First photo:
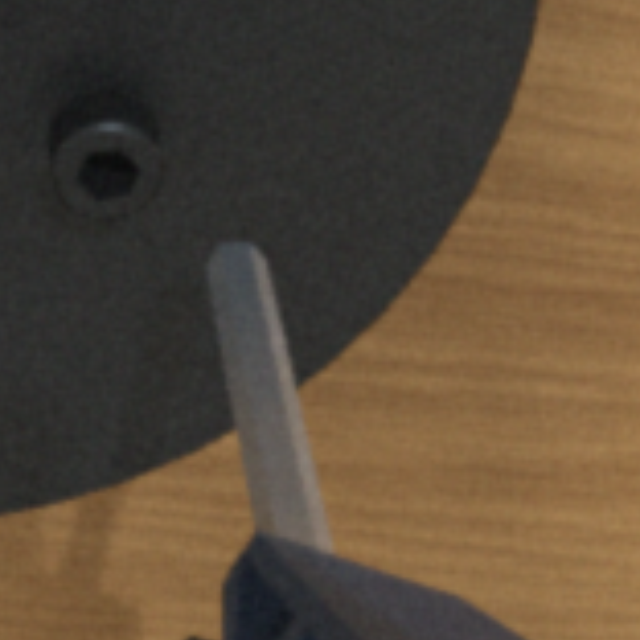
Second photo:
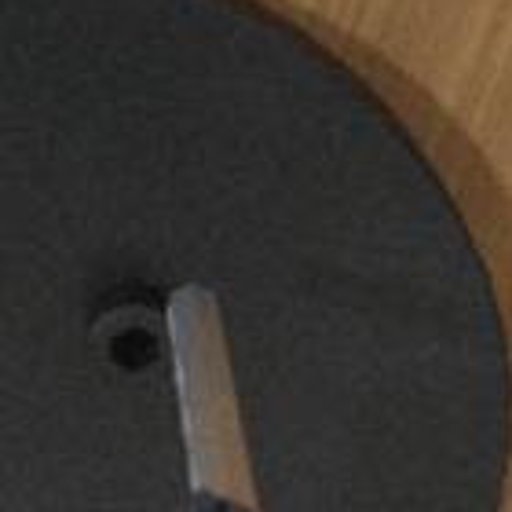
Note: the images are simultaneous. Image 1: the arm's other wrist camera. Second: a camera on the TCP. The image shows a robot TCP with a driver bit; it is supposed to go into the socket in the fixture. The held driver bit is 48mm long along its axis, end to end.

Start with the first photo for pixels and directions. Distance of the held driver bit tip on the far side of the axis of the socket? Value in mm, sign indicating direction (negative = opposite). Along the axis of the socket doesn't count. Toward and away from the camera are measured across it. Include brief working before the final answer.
The first photo: tip at [235, 262], socket at [107, 175]
The second photo: tip at [191, 304], socket at [134, 349]
Let g be the gap along the axis, d the offset away from the first photo's camera, and s the offset to the right in the first photo
s ≈ 7.8 mm
In the first photo it looks 7.0 mm out along the axis: 0.54 g + 0.84 d - 0.05 s = 7.0
In the second photo it looks 4.8 mm across the axis (right is positive): 1.0 d + 0.06 s = 4.8
Solving: g = 6.9 mm, d = 4.3 mm
Answer: +4.3

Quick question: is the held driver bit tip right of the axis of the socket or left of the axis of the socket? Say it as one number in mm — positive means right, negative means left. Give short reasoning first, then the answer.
Tip at [235, 262], socket at [107, 175]
Gap along the axis ≈ 6.8 mm
Pushed straight in, it lands at [223, 207]
Its miss has a component of 109.1 px right
Scale that way ≈ 13.98 px/mm
Offset = 109.1 / 13.98 = 7.8 mm
Answer: +7.8
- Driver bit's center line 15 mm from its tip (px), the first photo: [264, 399]
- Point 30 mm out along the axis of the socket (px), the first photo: [140, 454]
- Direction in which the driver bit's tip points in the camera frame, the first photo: [-0.09, -0.49, 0.86]
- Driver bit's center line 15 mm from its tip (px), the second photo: [208, 403]
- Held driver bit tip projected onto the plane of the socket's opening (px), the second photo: [184, 265]
